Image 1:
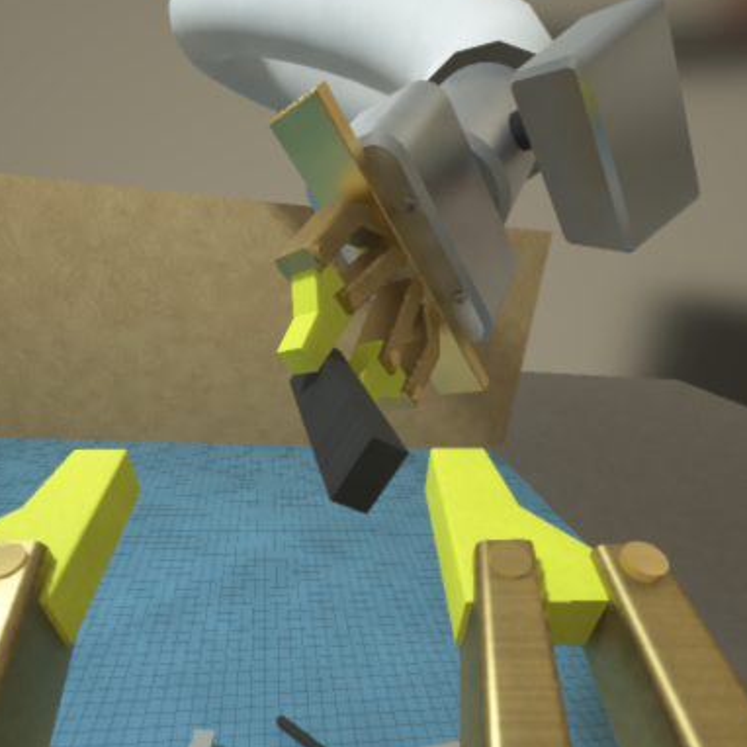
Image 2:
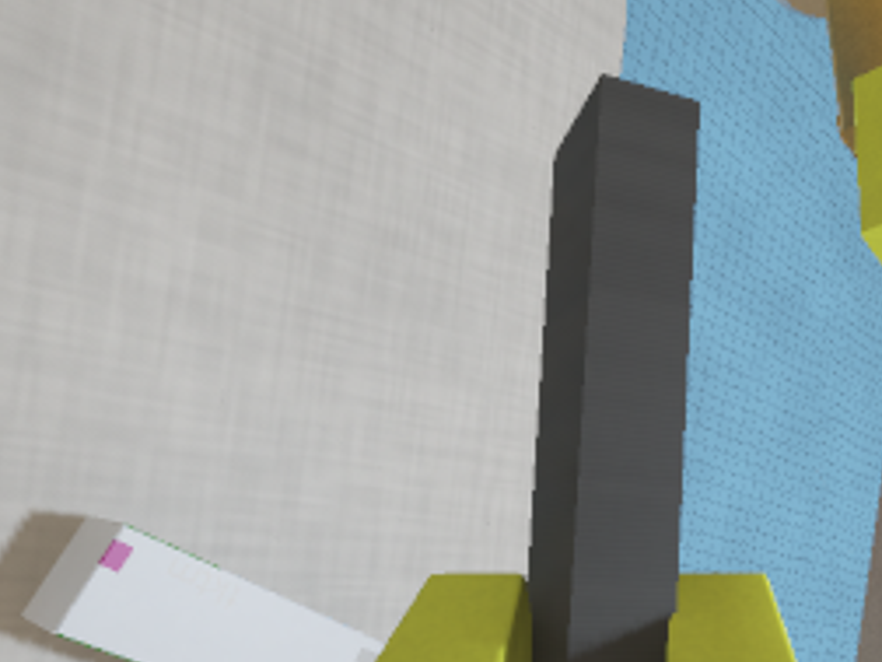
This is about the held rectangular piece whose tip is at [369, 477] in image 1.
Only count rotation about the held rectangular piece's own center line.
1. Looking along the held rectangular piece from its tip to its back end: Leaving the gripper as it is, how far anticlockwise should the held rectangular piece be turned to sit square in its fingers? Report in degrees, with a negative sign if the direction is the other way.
-24

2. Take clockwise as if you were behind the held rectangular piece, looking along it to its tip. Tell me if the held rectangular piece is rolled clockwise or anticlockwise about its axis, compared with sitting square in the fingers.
clockwise

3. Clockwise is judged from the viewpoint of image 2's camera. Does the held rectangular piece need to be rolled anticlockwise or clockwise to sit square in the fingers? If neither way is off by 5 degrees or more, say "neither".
anticlockwise

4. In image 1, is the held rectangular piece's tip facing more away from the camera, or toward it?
toward
